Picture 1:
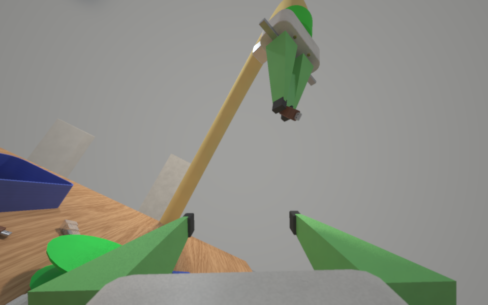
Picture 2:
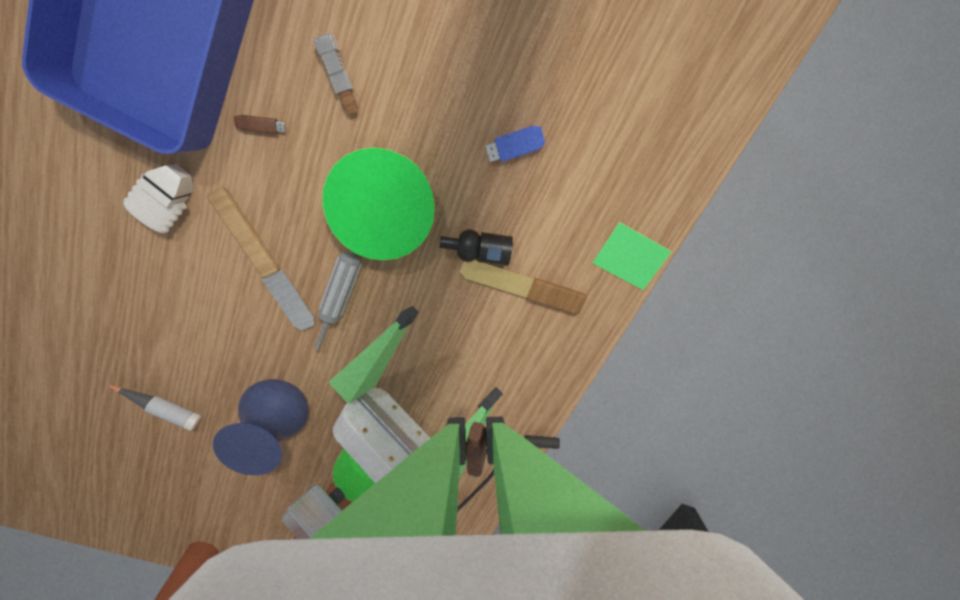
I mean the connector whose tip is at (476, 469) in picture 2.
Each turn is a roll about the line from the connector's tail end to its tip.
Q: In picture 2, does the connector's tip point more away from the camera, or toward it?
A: away
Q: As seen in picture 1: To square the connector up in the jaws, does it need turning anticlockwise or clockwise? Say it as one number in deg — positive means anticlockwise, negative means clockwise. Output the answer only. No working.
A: -16
